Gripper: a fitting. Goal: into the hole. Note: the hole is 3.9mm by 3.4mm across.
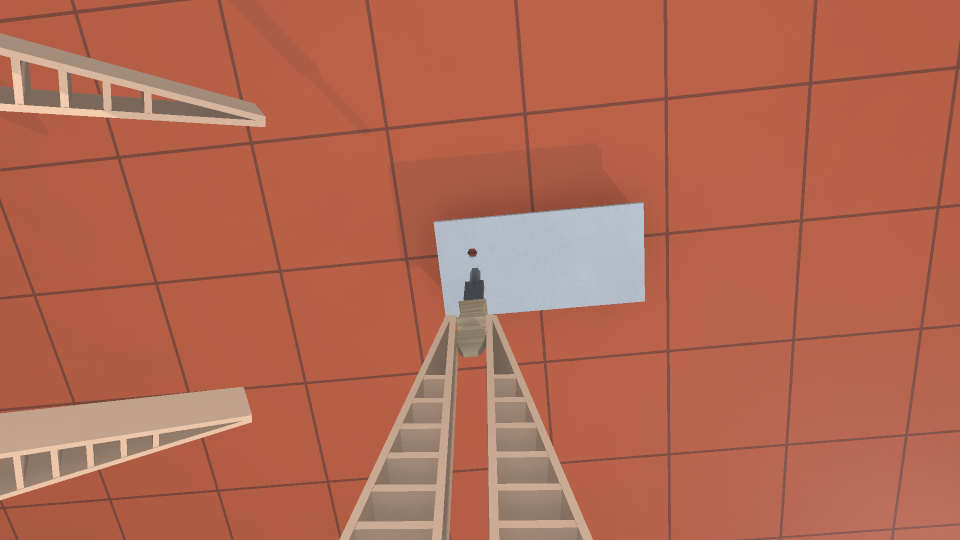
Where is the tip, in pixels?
[475, 271]
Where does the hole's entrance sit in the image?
[472, 252]
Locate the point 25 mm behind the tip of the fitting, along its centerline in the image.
[473, 299]
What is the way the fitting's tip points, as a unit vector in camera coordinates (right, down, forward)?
[0.01, -0.34, 0.94]
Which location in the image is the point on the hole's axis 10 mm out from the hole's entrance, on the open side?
[471, 261]
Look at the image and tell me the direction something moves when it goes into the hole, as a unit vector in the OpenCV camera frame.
[0.01, -0.34, 0.94]
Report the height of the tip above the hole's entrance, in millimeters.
15 mm
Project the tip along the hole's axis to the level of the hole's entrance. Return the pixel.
[476, 258]
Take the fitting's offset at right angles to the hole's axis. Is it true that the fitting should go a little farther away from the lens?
No
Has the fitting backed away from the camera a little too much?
Yes
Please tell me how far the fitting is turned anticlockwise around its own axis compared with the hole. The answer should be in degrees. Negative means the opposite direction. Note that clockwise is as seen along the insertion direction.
0.9
